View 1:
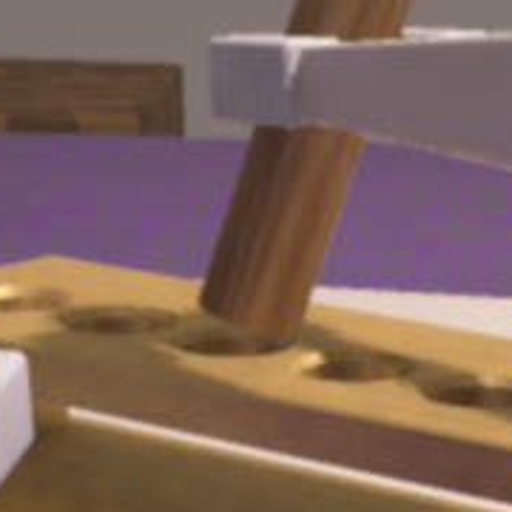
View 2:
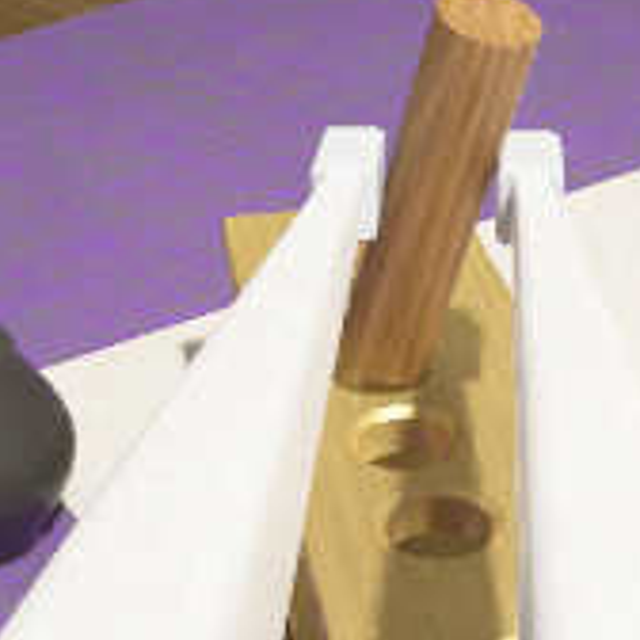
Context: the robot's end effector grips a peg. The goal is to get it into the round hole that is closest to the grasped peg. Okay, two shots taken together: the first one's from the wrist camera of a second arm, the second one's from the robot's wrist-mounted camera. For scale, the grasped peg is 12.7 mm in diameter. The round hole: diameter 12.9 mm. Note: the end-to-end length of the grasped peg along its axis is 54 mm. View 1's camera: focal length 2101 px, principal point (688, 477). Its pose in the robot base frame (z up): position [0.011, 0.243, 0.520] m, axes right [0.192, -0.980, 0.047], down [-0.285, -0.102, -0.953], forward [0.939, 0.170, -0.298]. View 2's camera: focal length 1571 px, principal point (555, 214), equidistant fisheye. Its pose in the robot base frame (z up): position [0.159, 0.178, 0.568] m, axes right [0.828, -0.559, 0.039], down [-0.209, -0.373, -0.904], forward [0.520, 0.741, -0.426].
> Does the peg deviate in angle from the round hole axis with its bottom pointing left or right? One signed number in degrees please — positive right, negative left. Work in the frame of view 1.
-18
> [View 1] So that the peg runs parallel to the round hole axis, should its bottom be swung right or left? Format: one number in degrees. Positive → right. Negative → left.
18
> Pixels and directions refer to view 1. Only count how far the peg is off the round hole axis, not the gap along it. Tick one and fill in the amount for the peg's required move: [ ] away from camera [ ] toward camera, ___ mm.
Away from camera, 1.1 mm
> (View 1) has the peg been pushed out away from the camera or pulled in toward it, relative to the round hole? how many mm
pulled in toward the camera, 1.1 mm
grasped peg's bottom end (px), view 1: (248, 316)
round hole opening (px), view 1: (233, 342)
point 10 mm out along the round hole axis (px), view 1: (231, 261)
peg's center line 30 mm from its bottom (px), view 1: (327, 82)
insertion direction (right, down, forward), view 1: [-0.05, 0.95, 0.30]
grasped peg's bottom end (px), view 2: (384, 351)
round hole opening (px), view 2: (379, 365)
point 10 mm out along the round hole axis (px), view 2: (378, 301)
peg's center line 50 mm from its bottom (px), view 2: (480, 45)
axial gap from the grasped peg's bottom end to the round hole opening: 3.4 mm
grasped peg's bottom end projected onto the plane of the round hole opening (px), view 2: (385, 373)
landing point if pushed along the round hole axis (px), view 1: (248, 344)
